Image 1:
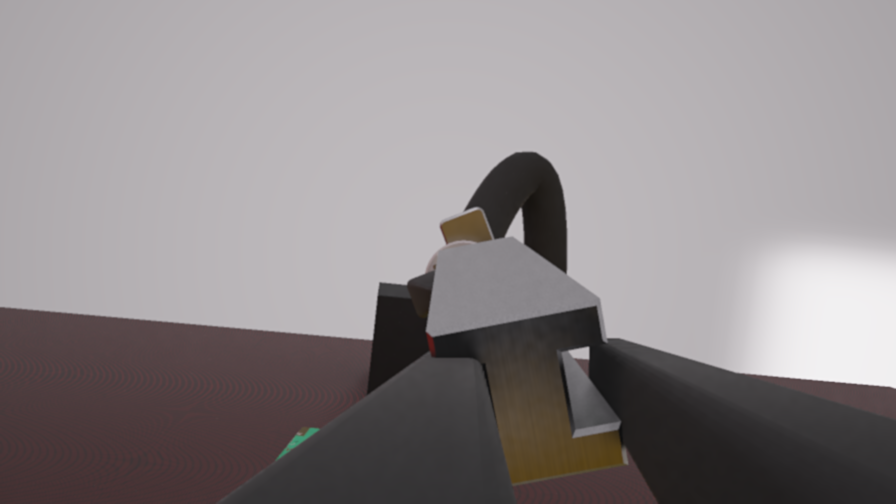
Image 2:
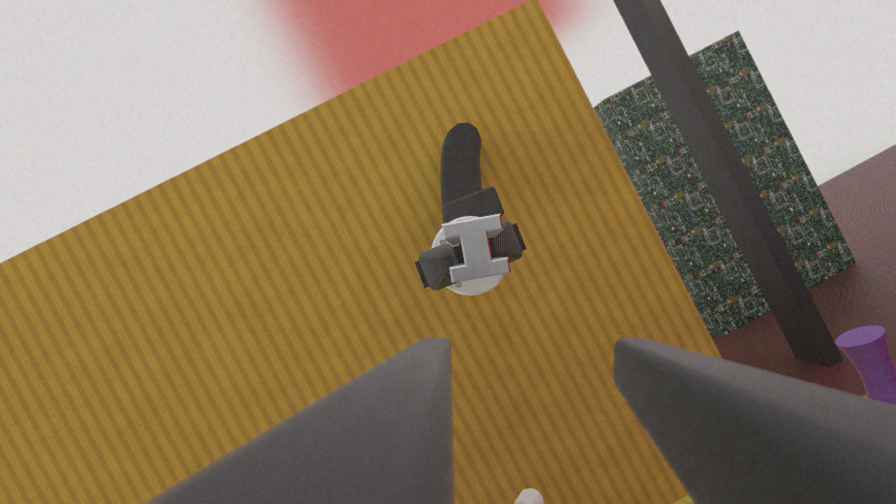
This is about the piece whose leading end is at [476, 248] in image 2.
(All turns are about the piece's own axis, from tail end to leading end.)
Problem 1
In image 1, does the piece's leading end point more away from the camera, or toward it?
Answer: away
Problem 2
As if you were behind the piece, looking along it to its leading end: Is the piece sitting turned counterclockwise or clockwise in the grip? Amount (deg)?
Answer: counterclockwise, 11.0 deg
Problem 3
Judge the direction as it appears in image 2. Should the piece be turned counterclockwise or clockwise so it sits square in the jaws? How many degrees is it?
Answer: counterclockwise, 11.0 deg
